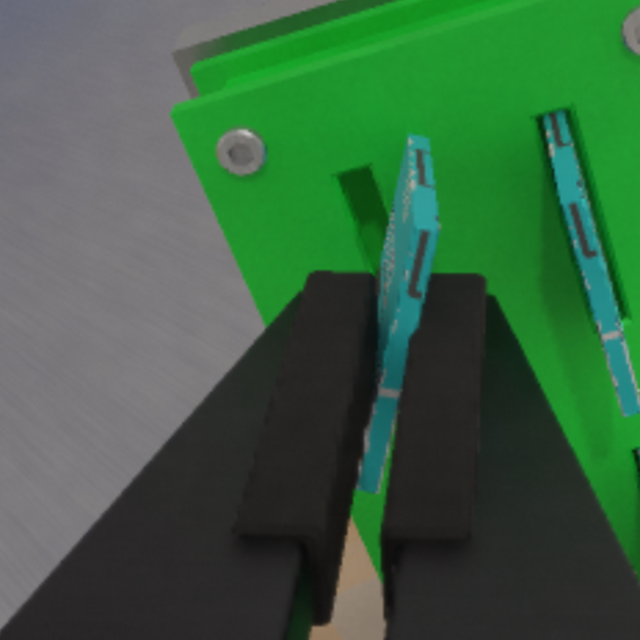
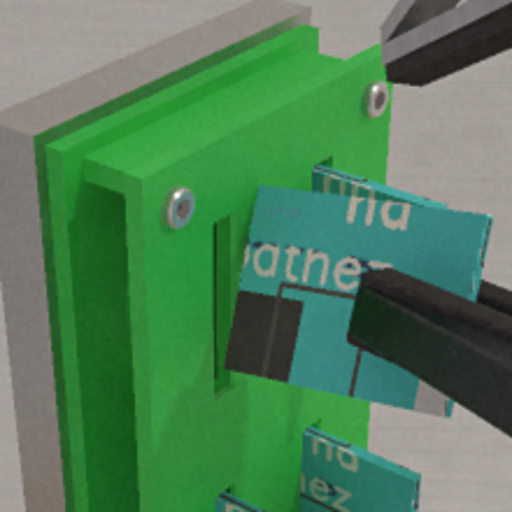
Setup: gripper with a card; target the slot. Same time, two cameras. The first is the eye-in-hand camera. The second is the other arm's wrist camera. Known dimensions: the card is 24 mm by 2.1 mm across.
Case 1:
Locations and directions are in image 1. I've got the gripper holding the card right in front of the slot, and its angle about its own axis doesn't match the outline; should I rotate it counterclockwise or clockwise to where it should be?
Rotate it 30° counterclockwise.
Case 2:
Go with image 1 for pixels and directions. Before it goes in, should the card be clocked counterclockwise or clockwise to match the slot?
counterclockwise
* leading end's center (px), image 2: (244, 278)
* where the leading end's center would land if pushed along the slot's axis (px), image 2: (232, 273)
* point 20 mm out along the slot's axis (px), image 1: (387, 377)
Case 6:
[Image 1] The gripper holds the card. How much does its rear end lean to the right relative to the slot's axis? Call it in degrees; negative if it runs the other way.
1
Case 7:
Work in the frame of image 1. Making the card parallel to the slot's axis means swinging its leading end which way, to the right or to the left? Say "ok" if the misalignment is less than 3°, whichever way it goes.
ok
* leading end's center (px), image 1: (393, 246)
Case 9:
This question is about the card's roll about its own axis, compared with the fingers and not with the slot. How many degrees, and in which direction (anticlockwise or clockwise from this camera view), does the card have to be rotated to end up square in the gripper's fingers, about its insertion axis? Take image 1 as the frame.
13°, anticlockwise
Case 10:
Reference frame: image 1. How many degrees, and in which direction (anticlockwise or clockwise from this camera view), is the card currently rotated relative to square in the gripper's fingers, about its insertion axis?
13°, clockwise
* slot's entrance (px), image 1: (392, 278)
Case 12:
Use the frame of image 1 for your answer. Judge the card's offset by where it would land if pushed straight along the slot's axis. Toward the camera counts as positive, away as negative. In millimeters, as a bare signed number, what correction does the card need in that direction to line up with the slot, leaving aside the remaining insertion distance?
-5
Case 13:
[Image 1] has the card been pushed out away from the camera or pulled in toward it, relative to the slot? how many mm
pulled in toward the camera, 5 mm
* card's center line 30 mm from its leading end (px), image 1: (395, 356)
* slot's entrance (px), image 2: (224, 309)
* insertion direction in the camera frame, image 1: [-0.04, -0.53, 0.85]
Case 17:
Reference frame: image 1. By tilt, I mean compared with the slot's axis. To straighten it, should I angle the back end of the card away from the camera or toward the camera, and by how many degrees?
Away from the camera, 9 degrees
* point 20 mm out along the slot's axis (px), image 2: (350, 358)
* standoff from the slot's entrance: 0.2 cm
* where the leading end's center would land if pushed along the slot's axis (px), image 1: (394, 238)
